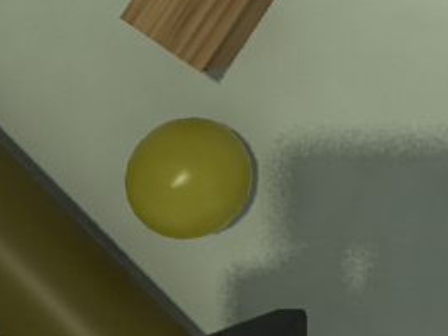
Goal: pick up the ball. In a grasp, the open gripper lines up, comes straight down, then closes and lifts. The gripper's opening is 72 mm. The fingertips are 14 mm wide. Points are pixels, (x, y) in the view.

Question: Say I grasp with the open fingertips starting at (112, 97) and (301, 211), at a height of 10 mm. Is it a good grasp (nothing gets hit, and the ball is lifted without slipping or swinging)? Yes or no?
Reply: Yes
